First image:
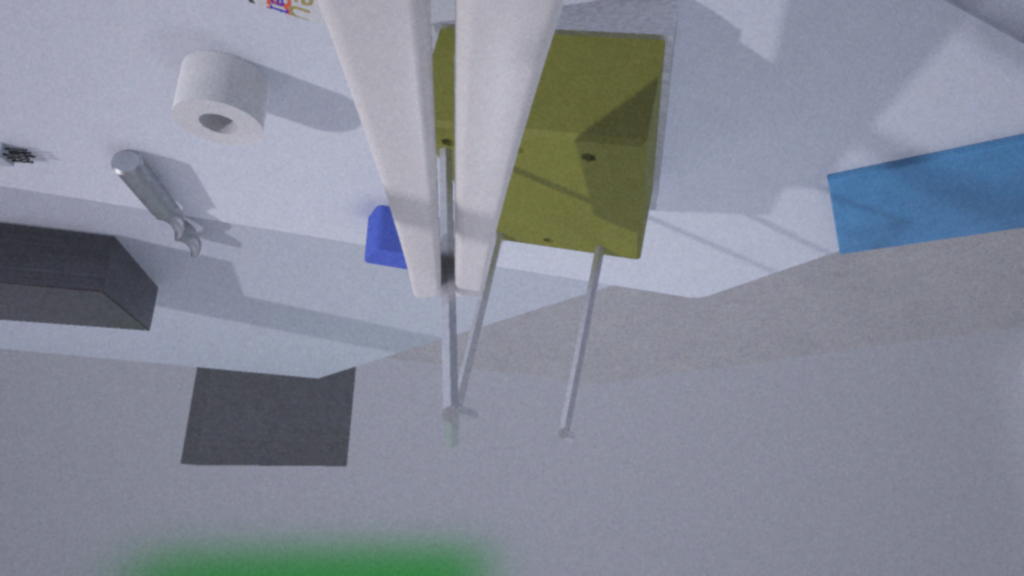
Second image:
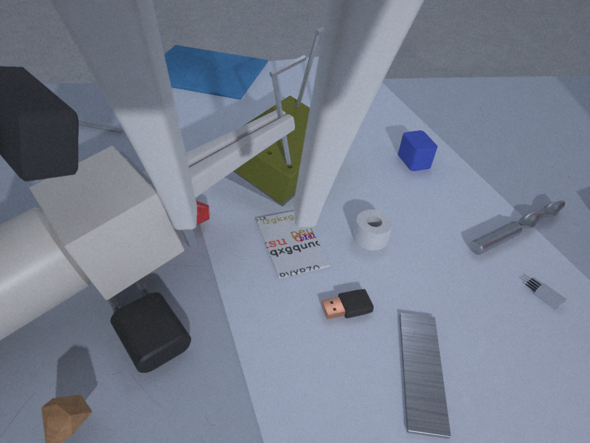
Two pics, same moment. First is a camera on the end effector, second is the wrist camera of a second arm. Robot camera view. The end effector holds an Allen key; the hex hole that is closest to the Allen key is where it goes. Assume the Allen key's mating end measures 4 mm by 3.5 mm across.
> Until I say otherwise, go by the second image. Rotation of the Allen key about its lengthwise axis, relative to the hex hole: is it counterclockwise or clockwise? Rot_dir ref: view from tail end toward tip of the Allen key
Clockwise

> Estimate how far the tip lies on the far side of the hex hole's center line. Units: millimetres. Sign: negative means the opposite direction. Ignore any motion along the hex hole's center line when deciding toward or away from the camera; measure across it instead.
-1.1

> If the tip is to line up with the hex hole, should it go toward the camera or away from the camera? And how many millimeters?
Away, 1.1 mm

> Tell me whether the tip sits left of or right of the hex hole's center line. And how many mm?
Left, 1.2 mm

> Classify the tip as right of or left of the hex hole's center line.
Left
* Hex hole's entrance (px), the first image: [448, 142]
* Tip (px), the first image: [445, 150]
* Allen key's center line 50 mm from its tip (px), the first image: [448, 315]
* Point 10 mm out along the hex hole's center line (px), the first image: [439, 174]
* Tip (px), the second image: [288, 163]
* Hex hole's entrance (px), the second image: [289, 166]
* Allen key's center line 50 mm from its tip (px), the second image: [279, 106]
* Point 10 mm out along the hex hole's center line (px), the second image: [292, 156]
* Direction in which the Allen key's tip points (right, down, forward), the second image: [0.12, 0.68, 0.72]
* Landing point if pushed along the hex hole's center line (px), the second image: [287, 166]
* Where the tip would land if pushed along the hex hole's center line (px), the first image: [448, 140]
